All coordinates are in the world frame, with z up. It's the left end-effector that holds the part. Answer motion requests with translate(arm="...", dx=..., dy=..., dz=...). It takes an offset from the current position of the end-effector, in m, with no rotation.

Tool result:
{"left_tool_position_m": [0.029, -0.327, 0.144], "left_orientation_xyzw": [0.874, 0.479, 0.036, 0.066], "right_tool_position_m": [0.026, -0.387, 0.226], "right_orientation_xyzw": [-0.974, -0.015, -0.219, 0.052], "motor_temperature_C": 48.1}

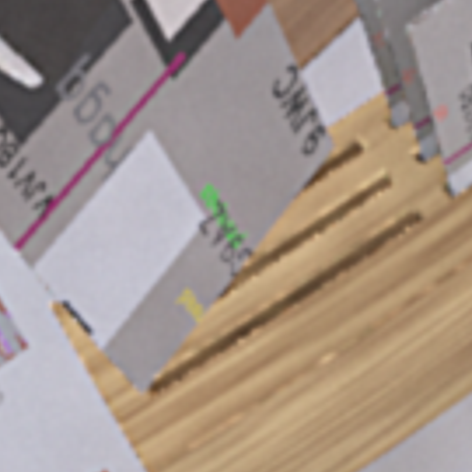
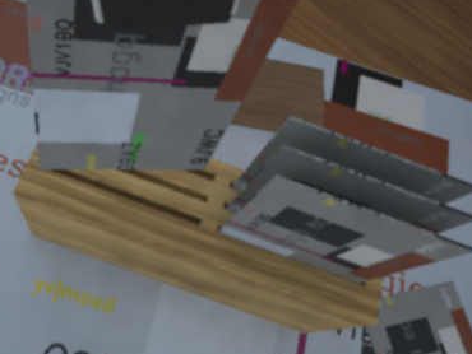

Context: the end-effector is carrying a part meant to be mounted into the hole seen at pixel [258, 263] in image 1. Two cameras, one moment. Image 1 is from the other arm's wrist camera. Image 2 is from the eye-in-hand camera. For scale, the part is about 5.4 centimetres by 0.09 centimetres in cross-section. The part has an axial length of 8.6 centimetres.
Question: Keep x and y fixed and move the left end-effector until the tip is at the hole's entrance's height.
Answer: translate(arm="left", dx=0.000, dy=0.000, dz=-0.013)

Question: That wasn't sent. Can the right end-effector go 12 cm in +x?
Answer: translate(arm="right", dx=0.120, dy=0.000, dz=0.000)

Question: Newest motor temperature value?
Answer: 48.1 C
